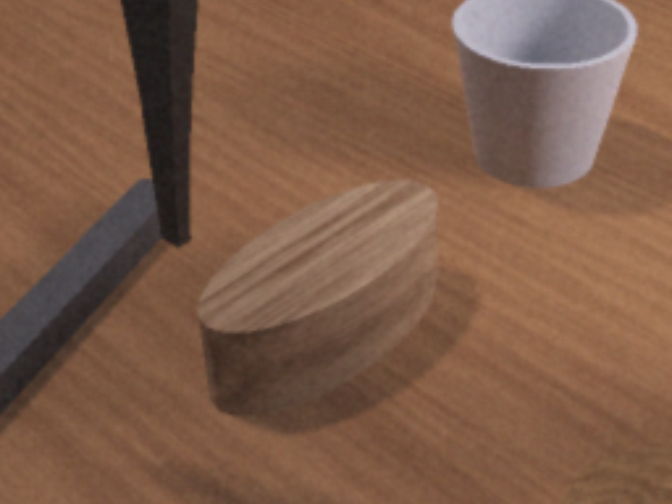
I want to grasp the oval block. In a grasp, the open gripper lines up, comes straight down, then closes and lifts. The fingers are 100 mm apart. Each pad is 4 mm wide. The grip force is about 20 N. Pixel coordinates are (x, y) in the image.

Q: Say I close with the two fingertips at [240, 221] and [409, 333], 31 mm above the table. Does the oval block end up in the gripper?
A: Yes
